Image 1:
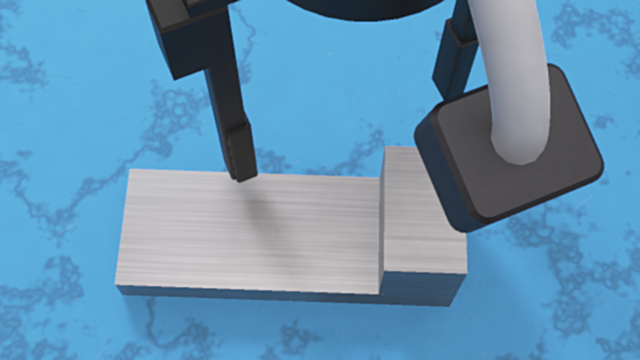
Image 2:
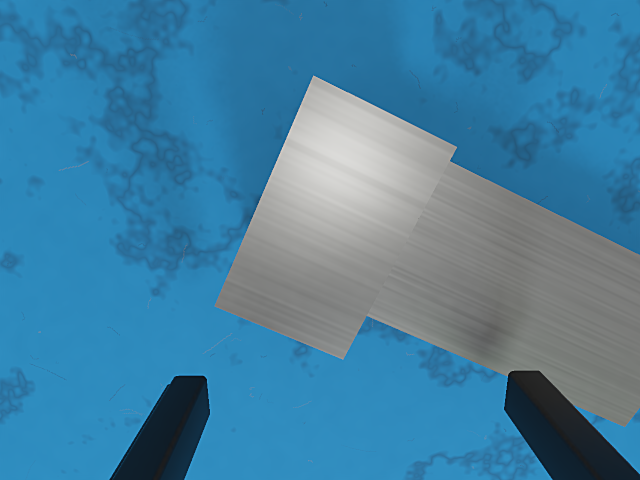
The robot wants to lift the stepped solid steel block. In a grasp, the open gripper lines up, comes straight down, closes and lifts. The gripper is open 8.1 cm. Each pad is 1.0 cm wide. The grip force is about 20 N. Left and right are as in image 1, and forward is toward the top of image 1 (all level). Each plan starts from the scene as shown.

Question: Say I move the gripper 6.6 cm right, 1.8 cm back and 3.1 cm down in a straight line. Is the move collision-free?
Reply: No

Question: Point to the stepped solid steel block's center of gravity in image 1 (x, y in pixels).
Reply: (327, 232)

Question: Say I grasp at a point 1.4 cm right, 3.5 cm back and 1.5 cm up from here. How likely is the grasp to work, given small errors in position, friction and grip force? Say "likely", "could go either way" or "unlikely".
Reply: unlikely
